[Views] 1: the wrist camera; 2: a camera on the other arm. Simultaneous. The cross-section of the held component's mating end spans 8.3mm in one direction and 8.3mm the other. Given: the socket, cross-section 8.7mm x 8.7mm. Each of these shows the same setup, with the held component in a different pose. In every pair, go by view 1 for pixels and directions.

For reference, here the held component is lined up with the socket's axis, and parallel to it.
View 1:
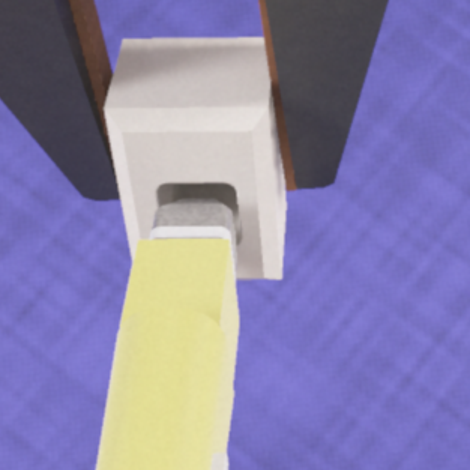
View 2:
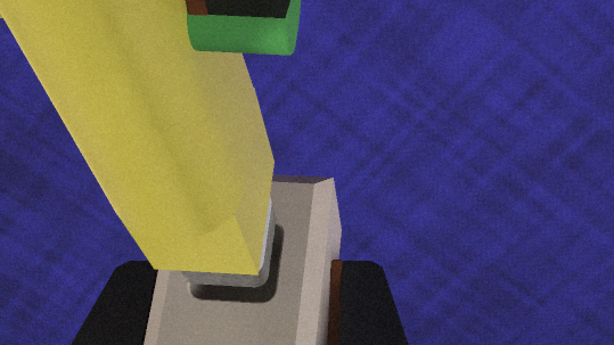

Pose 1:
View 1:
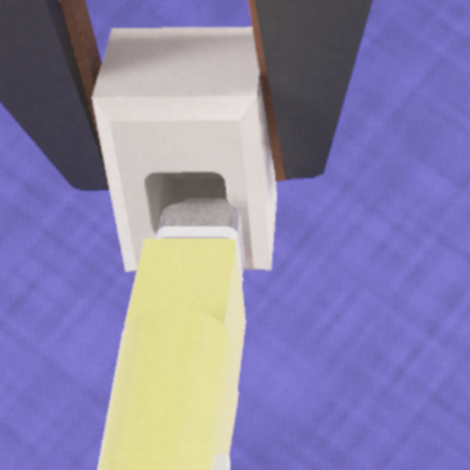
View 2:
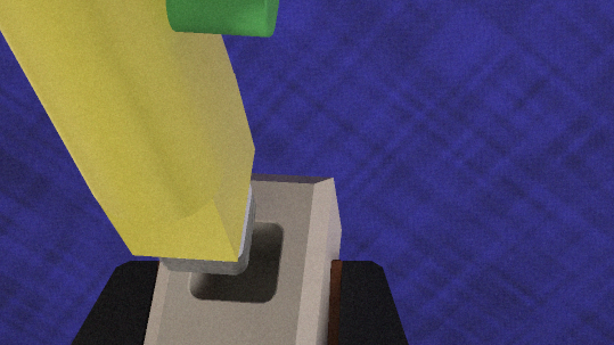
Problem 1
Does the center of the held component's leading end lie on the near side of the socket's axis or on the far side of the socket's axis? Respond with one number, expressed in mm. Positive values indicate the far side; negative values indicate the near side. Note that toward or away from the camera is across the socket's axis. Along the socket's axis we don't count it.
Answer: 0.4
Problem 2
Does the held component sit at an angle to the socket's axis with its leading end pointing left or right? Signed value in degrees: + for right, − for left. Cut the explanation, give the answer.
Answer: 1
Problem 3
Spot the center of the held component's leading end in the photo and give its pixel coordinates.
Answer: [207, 216]
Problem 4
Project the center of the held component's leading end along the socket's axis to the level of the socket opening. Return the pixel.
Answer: [208, 211]

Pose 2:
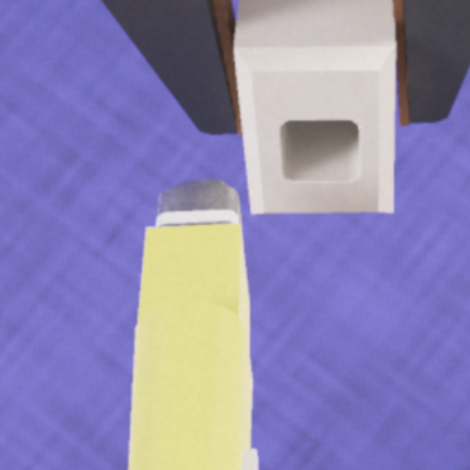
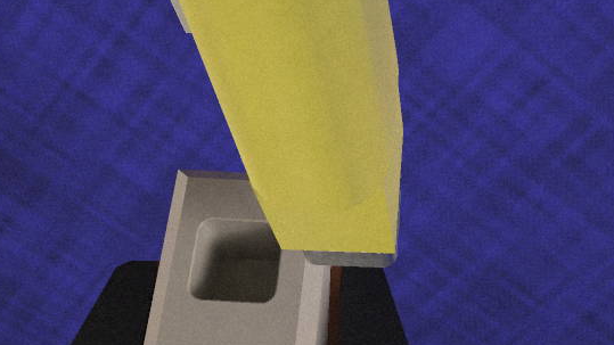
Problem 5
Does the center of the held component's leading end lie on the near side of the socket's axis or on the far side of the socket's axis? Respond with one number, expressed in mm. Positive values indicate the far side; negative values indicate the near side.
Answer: 1.6
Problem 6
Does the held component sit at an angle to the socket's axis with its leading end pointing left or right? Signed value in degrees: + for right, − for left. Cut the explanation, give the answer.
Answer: -3
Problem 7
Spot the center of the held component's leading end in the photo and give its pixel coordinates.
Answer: [202, 196]
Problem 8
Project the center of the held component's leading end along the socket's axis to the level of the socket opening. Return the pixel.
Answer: [208, 153]

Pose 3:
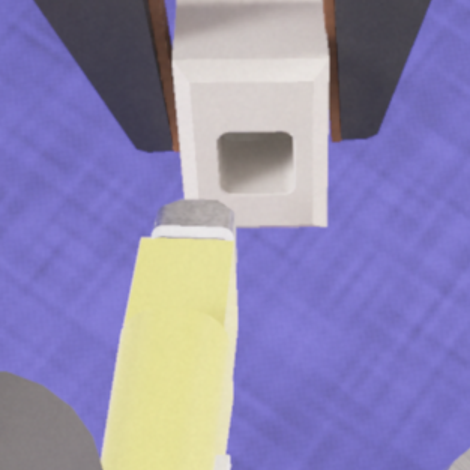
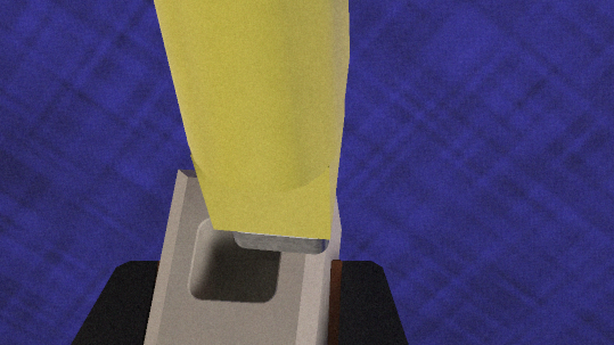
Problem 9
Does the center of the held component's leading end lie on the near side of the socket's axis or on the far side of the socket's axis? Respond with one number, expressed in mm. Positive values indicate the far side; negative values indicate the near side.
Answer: 0.6
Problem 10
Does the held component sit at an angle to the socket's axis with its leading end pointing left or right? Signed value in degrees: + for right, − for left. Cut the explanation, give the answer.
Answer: 4
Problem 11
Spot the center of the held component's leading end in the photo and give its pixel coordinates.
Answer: [200, 216]
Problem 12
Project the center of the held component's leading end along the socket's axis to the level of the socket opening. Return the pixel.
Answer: [202, 167]

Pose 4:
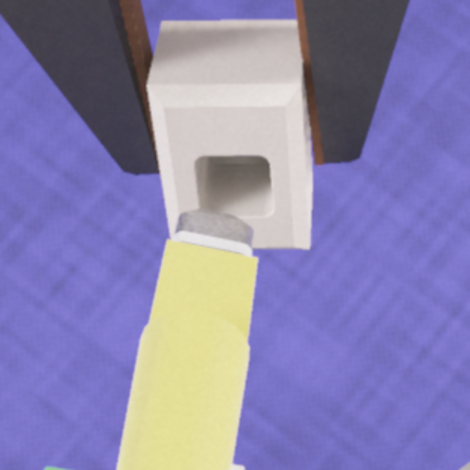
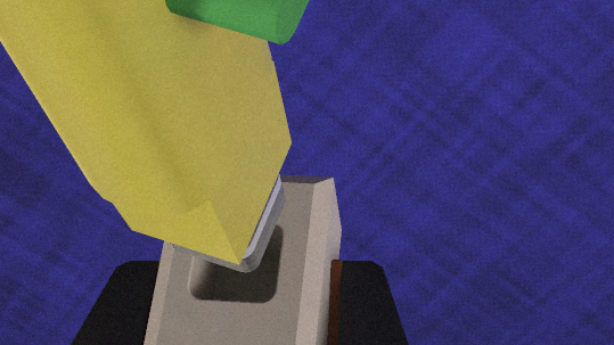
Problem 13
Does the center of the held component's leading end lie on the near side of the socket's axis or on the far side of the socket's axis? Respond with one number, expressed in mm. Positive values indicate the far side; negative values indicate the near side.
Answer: -0.7
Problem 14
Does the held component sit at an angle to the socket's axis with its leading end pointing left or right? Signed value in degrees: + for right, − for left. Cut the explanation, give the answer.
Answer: 1
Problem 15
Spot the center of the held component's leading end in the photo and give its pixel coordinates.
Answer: [214, 228]
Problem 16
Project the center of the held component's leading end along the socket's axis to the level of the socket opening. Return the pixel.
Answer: [221, 180]

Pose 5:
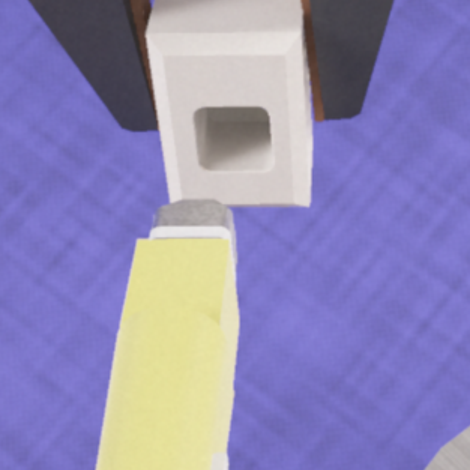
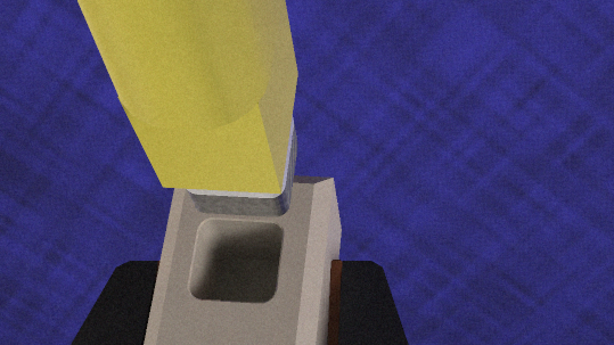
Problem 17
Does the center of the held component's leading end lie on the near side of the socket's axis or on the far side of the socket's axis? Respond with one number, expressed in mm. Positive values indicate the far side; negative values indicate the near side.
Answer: 2.8
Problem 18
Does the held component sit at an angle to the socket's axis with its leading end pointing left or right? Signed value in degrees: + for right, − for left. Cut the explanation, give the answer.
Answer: 0
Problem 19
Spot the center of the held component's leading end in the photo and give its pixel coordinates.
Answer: [199, 216]
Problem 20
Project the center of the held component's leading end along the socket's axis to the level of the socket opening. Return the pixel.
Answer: [209, 156]
